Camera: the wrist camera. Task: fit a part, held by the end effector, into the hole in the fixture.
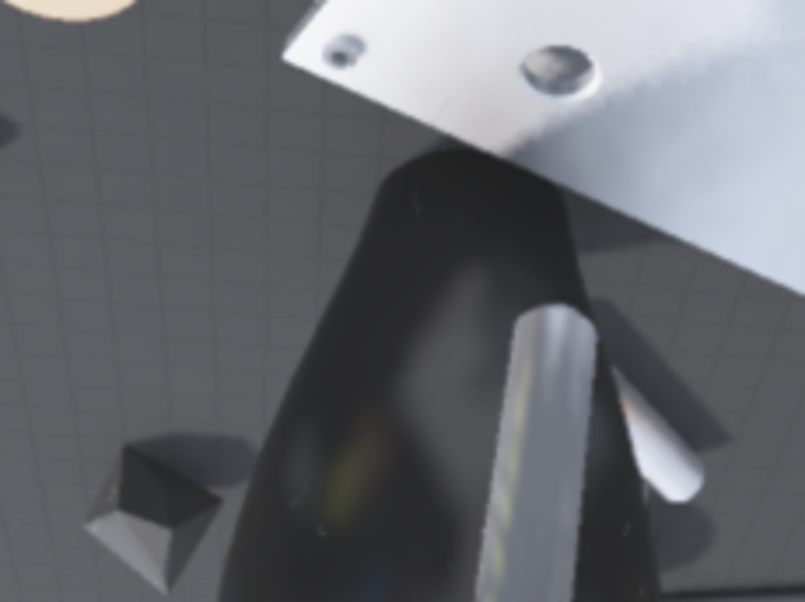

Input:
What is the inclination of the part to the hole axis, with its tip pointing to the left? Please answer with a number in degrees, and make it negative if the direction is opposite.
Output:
-5.8
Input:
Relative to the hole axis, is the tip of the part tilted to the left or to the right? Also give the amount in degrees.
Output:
right, 5.8°
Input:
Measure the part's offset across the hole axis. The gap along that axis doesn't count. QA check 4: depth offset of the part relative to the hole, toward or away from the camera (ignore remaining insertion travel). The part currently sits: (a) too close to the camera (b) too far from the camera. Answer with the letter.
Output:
b
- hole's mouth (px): (559, 75)
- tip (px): (557, 320)
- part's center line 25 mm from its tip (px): (528, 552)
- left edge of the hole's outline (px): (522, 74)
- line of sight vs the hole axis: 47.1°
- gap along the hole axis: 31.0 mm
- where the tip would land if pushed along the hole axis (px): (559, 107)
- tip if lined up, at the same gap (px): (557, 288)
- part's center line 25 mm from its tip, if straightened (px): (555, 554)
